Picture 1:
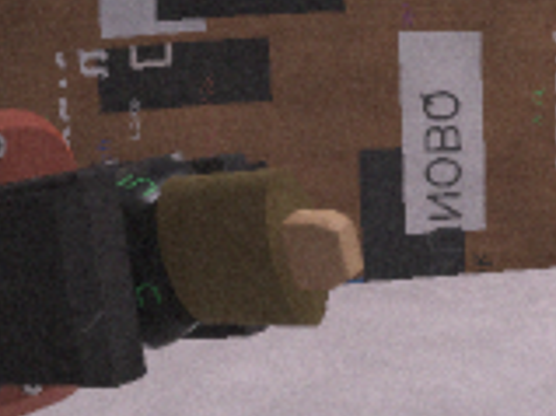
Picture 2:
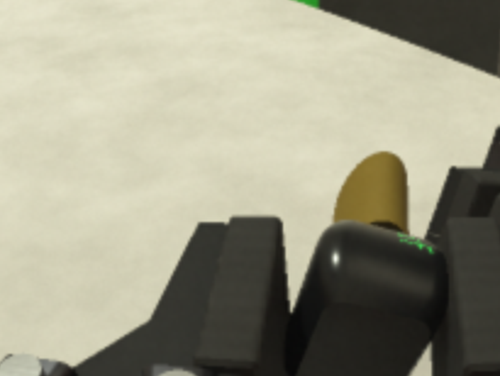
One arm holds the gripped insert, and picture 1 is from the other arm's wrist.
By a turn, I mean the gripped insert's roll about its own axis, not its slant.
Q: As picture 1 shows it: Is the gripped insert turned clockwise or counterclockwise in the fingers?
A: counterclockwise
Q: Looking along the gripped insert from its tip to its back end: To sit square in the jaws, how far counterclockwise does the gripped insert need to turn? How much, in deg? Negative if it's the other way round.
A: -17.0
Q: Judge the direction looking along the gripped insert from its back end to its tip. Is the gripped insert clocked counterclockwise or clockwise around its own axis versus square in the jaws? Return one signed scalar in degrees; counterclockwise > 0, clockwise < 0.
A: -17.0
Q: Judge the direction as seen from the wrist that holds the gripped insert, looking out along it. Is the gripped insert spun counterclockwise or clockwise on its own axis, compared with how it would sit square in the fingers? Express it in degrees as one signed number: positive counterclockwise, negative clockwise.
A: -17.0
